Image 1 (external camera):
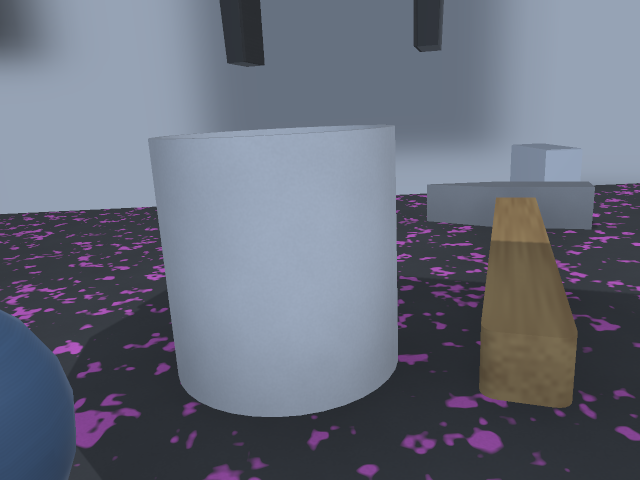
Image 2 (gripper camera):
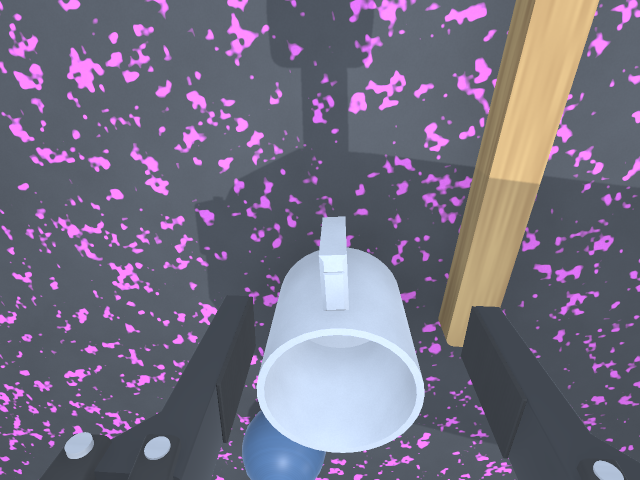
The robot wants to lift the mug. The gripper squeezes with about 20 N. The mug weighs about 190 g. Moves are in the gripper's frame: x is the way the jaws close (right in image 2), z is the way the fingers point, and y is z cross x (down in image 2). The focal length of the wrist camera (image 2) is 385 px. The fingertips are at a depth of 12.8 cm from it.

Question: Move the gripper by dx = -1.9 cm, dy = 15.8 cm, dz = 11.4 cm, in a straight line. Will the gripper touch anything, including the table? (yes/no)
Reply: yes
